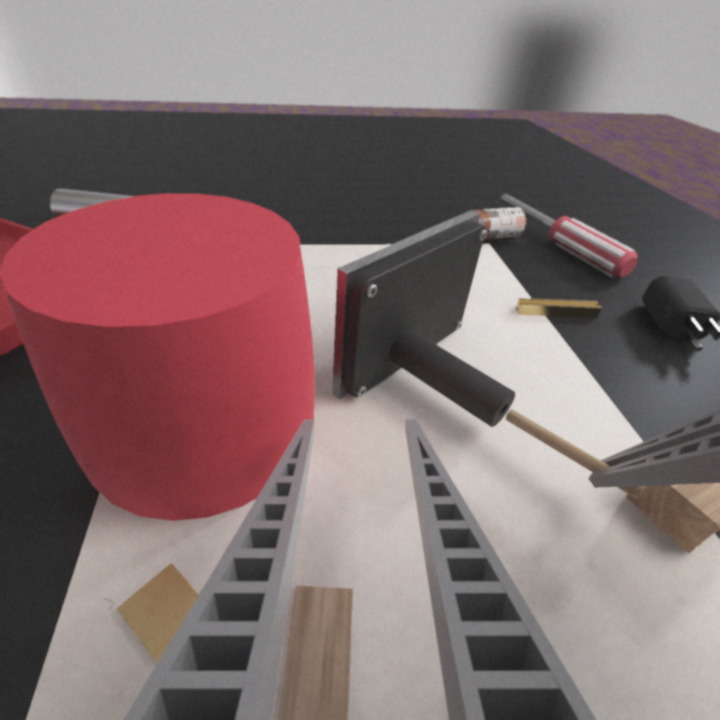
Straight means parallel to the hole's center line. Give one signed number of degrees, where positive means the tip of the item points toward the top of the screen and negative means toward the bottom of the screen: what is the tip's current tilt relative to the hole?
-2
